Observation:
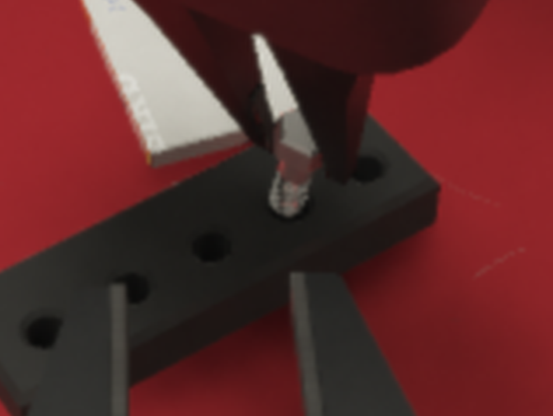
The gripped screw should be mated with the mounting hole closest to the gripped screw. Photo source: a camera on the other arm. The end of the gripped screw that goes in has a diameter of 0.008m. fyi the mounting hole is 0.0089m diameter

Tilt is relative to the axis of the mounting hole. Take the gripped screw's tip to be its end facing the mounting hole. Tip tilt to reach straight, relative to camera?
5° toward the camera.

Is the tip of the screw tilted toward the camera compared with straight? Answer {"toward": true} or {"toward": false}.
{"toward": false}

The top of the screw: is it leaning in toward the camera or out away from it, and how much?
In toward the camera, 5 degrees

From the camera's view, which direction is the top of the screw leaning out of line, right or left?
Right

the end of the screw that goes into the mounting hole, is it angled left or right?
left
